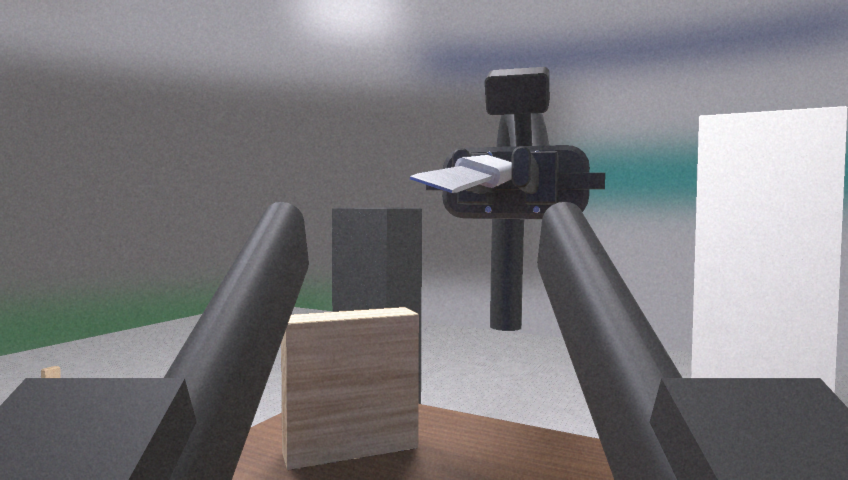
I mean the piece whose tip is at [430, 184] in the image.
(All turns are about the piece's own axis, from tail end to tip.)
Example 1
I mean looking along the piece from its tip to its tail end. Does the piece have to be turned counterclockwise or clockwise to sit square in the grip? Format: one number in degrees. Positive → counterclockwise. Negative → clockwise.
18
